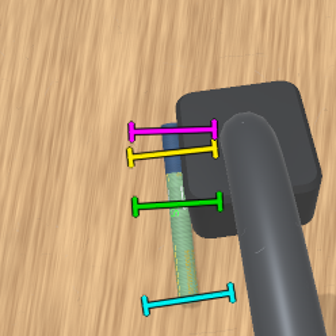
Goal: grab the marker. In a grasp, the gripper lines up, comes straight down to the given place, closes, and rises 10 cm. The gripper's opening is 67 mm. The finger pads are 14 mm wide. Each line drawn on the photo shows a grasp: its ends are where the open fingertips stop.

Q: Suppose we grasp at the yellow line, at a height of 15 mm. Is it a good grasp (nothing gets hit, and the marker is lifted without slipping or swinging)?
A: No.
